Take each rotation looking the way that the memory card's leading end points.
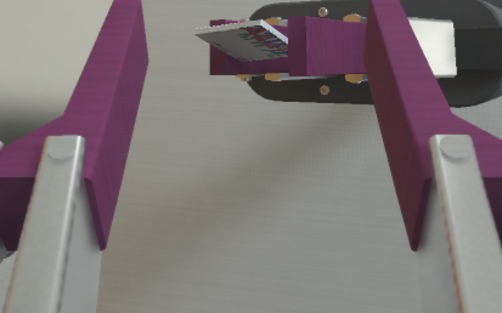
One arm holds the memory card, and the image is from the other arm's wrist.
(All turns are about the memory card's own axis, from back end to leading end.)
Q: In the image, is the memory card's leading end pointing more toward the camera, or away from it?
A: Toward
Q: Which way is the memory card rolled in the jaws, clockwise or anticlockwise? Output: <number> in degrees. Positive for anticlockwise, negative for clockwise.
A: -6
